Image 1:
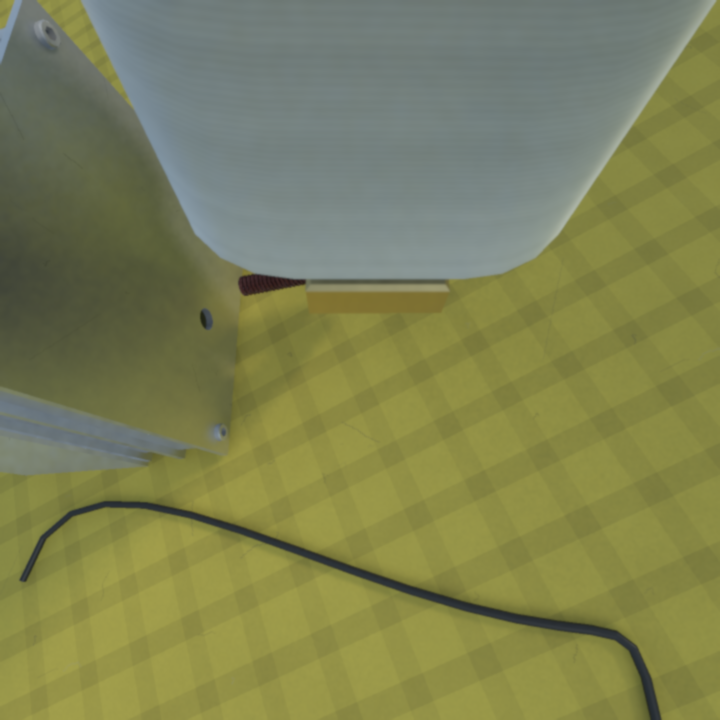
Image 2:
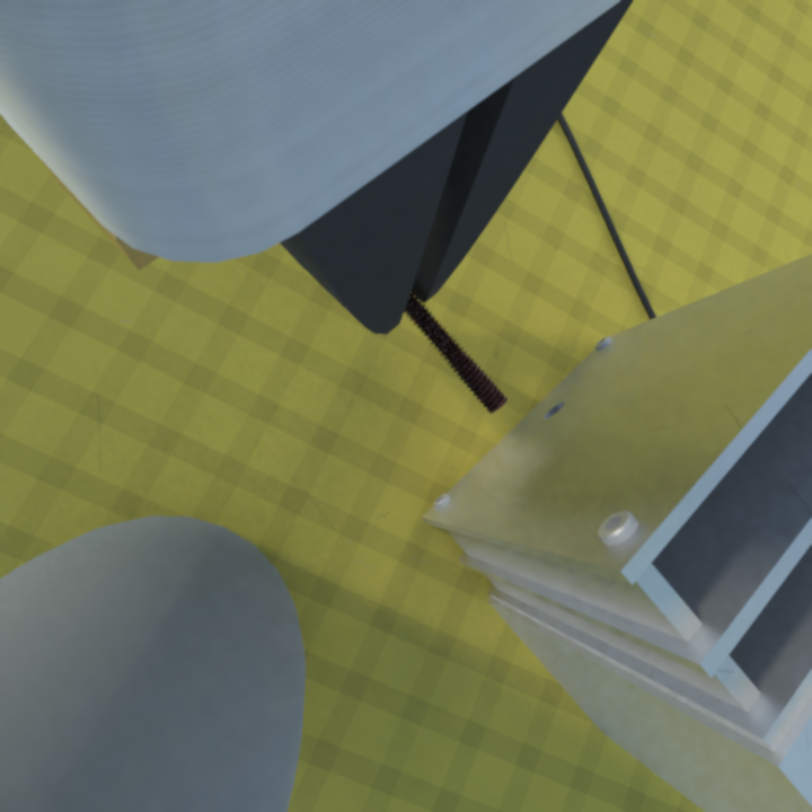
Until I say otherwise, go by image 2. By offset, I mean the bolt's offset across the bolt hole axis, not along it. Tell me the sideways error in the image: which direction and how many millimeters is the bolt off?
Left, 9.5 mm
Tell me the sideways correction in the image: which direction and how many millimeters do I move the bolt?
Right, 9.5 mm
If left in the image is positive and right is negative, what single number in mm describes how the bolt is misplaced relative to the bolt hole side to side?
+9.5 mm
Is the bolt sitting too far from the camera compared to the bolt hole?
No
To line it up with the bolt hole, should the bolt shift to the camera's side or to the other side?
the other side
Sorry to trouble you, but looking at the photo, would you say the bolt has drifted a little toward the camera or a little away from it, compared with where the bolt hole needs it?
toward
